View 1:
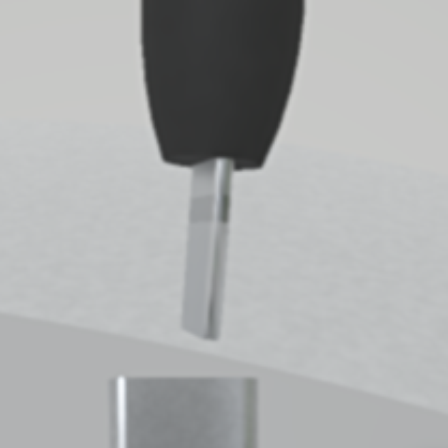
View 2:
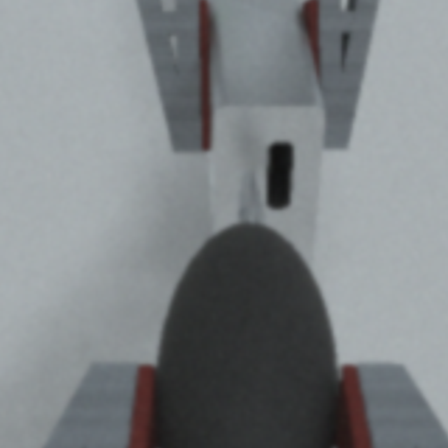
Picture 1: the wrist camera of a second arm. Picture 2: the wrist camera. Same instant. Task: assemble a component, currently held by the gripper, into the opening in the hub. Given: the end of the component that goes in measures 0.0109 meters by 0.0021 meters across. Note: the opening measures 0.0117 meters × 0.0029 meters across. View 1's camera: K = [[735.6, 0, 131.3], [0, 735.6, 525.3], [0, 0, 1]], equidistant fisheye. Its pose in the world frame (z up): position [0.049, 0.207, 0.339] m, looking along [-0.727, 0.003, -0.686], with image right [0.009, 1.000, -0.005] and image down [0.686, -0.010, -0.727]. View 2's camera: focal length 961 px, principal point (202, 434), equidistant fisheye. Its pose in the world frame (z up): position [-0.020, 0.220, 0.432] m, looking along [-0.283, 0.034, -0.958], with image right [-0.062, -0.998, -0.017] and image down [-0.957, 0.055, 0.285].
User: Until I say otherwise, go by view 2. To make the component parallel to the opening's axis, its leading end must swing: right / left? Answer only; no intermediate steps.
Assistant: left

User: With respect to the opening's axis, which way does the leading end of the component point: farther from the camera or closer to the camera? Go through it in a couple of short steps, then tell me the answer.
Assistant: If it were straight, the component would be seen about 40° from end-on
It's seen about 25° from end-on
Its back end leans 40 - 25 = 15° closer to the camera, so its leading end points farther from the camera
=> farther

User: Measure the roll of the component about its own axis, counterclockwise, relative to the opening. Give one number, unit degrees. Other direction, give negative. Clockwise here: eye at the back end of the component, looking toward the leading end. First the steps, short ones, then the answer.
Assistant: Across its leading end, its midline runs from (247, 204) to (262, 201)
Matched to the opening, that would run from (247, 202) to (262, 203)
So it's rolled about 13° counterclockwise
=> 13
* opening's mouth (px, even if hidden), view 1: (166, 385)
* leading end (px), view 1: (199, 334)
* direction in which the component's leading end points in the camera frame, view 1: [-0.06, 0.93, 0.37]
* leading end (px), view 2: (255, 203)
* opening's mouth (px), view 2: (279, 176)
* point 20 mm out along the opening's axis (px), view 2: (292, 271)
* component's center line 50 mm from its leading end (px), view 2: (246, 424)
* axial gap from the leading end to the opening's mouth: 6.0 mm
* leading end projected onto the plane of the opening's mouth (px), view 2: (252, 176)
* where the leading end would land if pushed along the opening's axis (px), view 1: (200, 385)
